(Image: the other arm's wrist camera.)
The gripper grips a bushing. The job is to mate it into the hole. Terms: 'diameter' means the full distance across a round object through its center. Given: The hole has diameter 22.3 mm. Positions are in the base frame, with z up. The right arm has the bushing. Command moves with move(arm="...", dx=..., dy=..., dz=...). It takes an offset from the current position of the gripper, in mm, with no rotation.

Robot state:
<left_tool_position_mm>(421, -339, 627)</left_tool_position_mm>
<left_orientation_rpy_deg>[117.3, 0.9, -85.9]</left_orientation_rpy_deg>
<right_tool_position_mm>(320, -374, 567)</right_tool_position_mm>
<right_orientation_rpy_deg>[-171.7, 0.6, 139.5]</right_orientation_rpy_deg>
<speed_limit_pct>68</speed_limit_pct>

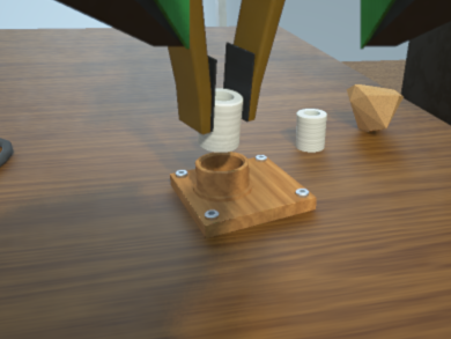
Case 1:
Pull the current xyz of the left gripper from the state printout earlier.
(421, -339, 627)
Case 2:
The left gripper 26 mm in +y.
move(arm="left", dx=0, dy=26, dz=0)
